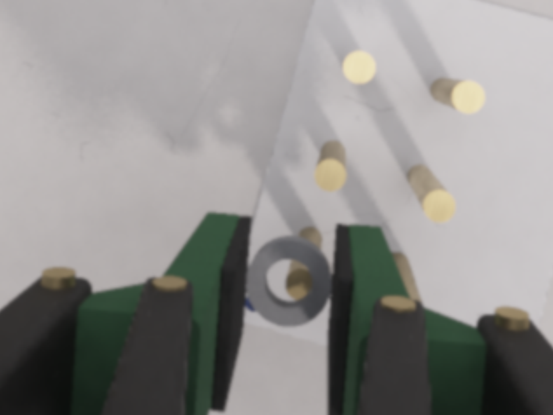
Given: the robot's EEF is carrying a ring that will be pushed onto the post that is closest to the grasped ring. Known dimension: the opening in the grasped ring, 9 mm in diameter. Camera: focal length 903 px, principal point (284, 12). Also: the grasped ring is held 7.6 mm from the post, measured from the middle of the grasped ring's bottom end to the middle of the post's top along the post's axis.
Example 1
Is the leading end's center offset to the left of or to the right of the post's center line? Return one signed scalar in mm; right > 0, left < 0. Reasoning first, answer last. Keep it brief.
Leading end at (290, 277), post at (300, 284)
Gap along the axis ≈ 7.6 mm
Pushed straight on, it lands at (292, 268)
Its miss has a component of 8.3 px left
Scale that way ≈ 4.95 px/mm
Offset = 8.3 / 4.95 = 1.7 mm
Answer: -1.7

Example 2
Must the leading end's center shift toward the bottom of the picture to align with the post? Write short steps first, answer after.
Leading end at (290, 277), post at (300, 284)
Gap along the axis ≈ 7.6 mm
Pushed straight on, it lands at (292, 268)
Its miss has a component of 16.3 px toward the top of the picture
Scale that way ≈ 5.03 px/mm
Offset = 16.3 / 5.03 = 3.2 mm
Answer: yes

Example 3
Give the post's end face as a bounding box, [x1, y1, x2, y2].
[285, 268, 316, 300]

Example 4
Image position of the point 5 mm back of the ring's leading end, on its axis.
(288, 283)

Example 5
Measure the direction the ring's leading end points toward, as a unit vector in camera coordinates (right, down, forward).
[0.07, 0.06, 1.00]
